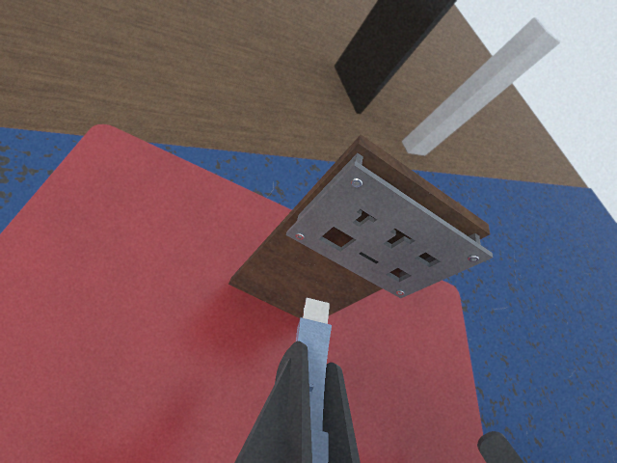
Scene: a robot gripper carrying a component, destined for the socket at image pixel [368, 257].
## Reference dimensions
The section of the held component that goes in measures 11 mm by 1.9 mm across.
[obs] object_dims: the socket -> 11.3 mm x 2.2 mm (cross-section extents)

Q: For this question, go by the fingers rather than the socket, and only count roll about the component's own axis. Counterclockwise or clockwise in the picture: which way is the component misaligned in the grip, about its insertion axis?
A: counterclockwise
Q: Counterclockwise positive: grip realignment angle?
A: -23°
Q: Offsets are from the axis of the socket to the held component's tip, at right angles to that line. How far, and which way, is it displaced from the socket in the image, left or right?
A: 20.3 mm left
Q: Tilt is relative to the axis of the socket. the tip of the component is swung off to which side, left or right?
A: left
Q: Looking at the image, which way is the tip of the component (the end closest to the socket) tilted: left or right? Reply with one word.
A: left
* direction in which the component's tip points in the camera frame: [0.13, -0.63, 0.76]
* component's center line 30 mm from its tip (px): (309, 362)
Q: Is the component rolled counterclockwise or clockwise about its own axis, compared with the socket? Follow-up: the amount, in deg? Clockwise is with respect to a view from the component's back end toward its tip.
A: counterclockwise, 21°
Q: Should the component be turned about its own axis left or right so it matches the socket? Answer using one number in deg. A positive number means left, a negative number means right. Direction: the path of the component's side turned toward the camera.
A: -21
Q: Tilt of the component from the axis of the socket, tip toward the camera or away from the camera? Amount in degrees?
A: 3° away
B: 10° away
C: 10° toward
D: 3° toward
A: B
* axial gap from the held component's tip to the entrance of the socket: 26.9 mm
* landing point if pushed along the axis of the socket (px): (328, 255)
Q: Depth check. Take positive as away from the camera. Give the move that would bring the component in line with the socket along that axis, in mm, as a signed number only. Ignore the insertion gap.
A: -4.6
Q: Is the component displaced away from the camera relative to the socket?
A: Yes
